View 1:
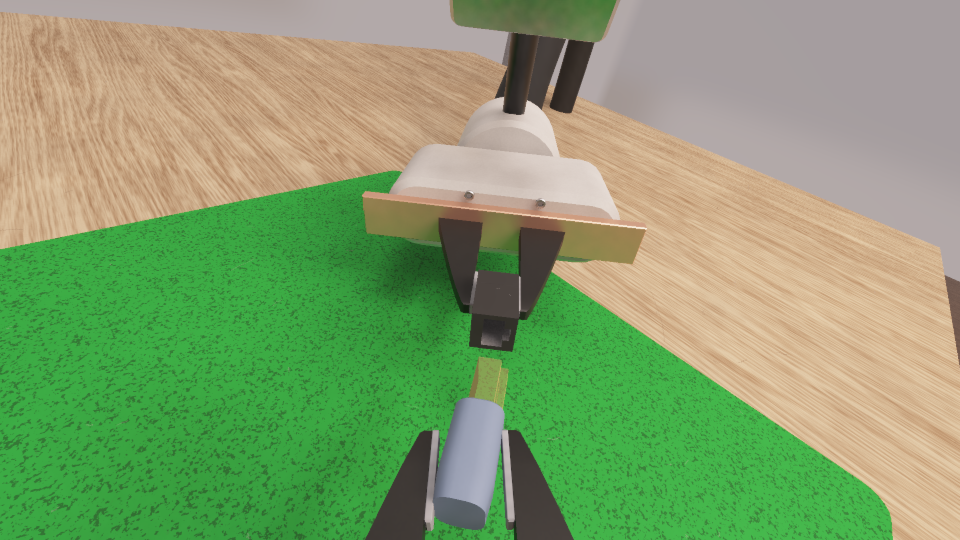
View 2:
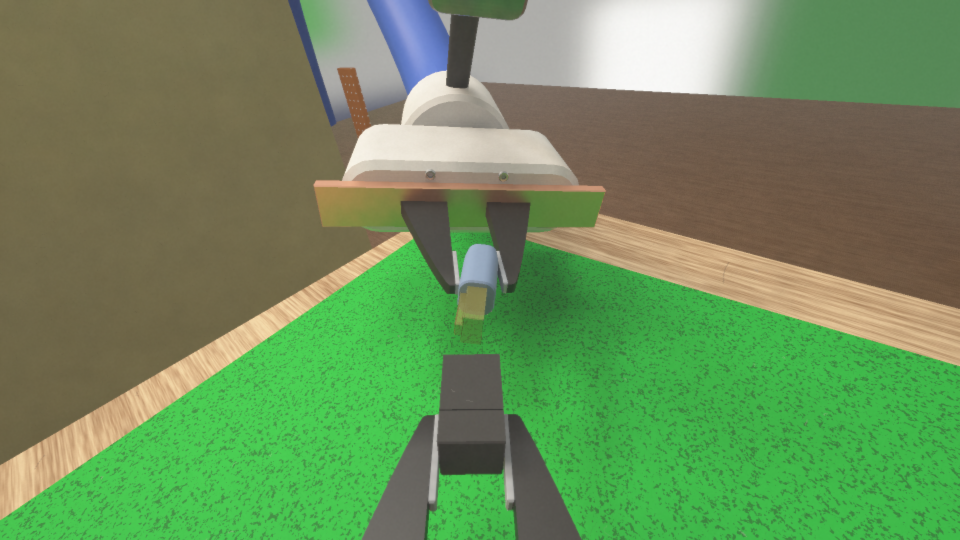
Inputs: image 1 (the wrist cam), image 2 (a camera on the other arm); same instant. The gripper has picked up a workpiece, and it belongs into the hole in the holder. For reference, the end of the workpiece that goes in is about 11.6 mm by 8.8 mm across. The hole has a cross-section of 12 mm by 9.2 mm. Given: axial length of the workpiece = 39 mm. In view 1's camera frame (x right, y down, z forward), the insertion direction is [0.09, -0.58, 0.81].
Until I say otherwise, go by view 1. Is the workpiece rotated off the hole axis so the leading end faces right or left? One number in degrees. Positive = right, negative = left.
6.0
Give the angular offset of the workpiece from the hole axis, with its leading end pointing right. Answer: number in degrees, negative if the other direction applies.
6.0
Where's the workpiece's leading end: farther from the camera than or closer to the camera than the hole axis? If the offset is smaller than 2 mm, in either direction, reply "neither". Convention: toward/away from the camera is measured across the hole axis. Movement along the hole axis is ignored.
neither
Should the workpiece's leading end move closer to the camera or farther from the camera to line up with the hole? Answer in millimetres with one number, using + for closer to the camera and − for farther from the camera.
0
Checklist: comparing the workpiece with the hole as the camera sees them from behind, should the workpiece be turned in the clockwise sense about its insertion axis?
Yes
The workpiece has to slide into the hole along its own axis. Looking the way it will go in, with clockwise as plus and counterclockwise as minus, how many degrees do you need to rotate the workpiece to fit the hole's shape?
+3.6°
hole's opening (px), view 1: [492, 333]
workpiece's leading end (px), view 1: [489, 370]
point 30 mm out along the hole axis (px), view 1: [486, 415]
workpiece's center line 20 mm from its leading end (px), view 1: [476, 433]
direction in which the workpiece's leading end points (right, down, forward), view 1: [0.19, -0.57, 0.80]
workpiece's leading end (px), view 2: [471, 331]
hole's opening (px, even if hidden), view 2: [471, 372]
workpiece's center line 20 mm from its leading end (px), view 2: [477, 289]
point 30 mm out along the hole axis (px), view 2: [471, 299]
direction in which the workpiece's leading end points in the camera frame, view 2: [-0.09, 0.61, -0.79]
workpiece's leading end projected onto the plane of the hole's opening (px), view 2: [471, 372]
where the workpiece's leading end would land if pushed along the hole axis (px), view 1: [492, 333]
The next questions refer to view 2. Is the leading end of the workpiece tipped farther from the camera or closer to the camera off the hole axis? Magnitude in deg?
0.4° closer
